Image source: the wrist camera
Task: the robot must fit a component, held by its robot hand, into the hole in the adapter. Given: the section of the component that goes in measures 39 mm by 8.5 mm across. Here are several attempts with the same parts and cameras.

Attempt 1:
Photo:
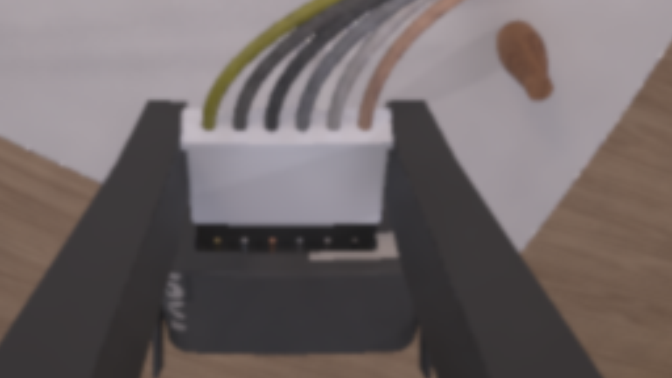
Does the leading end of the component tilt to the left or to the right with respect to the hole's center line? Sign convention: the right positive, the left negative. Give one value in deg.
0
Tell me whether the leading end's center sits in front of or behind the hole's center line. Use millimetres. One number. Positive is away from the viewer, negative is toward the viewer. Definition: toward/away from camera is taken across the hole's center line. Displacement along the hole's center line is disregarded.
0.0
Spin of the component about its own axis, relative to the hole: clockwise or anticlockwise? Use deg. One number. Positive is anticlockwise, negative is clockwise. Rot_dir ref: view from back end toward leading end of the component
0
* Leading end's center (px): (286, 209)
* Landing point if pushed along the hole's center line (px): (286, 236)

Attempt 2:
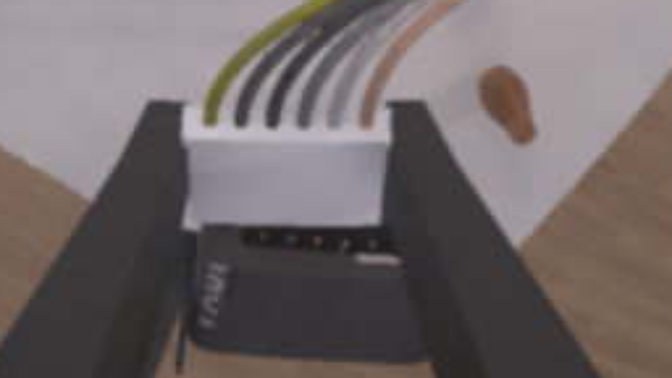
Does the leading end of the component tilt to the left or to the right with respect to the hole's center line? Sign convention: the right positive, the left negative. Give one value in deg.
7
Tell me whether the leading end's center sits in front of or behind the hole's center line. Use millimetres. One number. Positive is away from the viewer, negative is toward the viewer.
-2.8
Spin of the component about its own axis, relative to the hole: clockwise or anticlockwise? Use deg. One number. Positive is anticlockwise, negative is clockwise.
0
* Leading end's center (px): (284, 210)
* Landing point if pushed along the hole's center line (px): (279, 233)

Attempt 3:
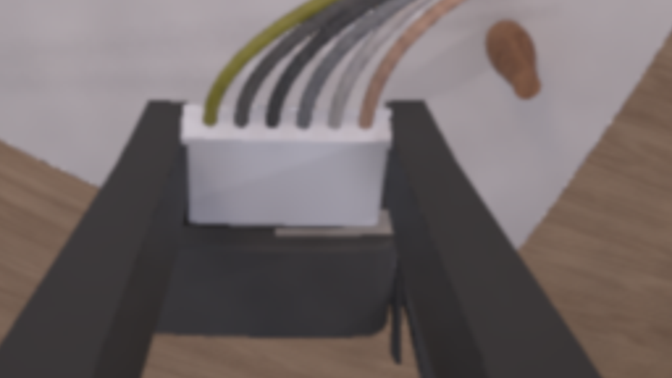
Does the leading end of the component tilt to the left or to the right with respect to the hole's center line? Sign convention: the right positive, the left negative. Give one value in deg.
-2
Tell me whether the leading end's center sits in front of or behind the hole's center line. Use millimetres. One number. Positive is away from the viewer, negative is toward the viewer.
-2.3
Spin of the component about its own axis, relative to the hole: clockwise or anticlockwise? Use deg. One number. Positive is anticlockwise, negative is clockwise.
1
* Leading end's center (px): (283, 210)
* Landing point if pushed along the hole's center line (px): (283, 219)

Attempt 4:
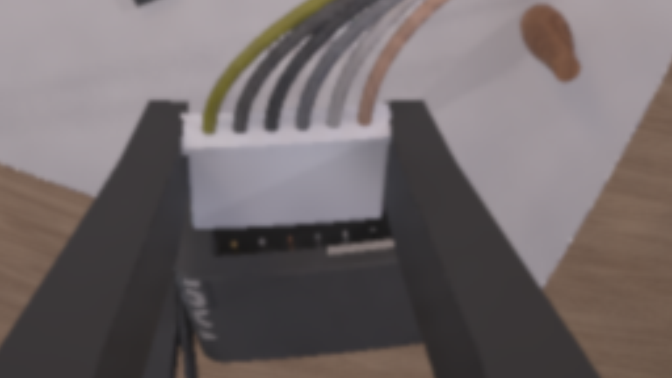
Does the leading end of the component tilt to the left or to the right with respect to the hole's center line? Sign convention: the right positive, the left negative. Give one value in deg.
-6
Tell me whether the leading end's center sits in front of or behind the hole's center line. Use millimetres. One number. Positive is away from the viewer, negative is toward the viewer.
1.4
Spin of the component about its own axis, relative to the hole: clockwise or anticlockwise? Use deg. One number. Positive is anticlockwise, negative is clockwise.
2
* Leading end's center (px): (286, 209)
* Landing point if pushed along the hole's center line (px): (290, 230)

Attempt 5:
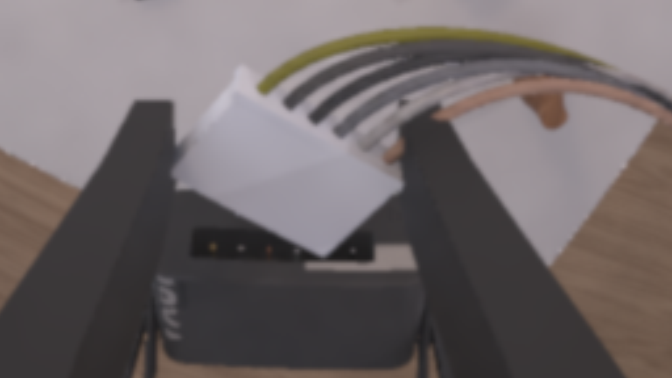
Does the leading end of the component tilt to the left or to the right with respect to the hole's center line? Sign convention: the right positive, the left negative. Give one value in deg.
-34
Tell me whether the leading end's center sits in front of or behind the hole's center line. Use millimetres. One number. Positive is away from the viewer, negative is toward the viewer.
1.4
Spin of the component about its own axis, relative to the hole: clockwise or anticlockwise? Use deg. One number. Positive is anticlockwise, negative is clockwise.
-4
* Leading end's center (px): (248, 205)
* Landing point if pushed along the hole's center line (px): (249, 241)

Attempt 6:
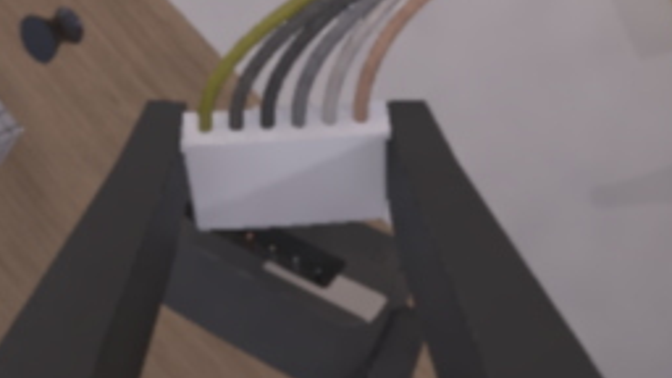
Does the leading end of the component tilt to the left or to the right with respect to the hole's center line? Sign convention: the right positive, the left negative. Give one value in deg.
2
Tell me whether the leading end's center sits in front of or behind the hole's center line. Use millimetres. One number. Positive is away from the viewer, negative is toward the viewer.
-1.5
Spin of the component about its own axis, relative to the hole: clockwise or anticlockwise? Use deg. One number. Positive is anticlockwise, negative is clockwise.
36
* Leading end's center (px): (291, 210)
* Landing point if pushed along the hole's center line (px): (292, 241)

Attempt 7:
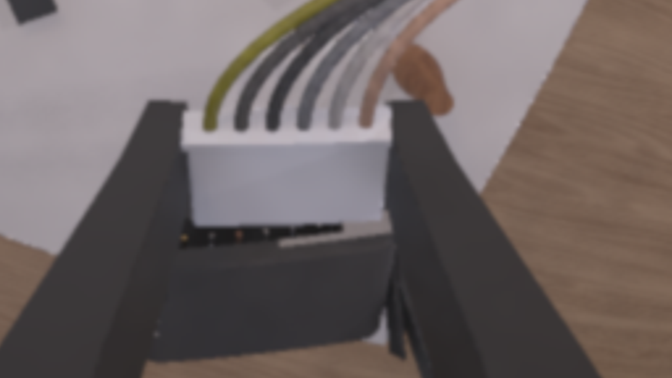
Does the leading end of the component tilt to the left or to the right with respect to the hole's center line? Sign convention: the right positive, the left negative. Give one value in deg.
2
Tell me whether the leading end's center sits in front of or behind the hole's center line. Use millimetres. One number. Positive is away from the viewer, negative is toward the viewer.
-3.3
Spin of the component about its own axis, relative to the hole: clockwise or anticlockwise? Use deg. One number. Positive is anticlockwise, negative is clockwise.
-8
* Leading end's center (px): (287, 209)
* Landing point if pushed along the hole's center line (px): (285, 240)

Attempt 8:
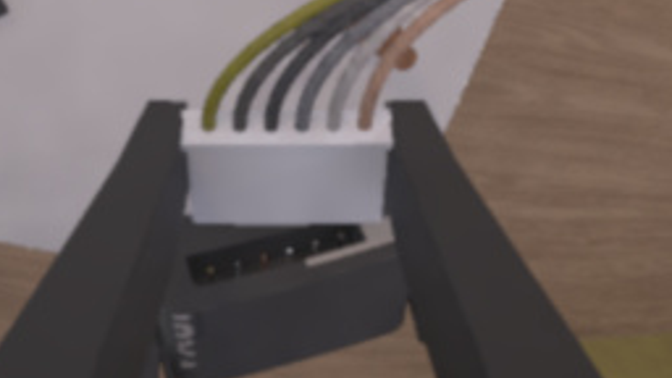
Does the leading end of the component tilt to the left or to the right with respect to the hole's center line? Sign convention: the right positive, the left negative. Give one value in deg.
0
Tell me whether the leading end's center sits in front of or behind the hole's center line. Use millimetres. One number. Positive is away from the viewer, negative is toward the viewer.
1.5
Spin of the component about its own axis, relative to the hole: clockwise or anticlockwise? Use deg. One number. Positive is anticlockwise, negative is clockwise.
-19
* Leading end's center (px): (287, 209)
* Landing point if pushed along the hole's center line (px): (287, 244)
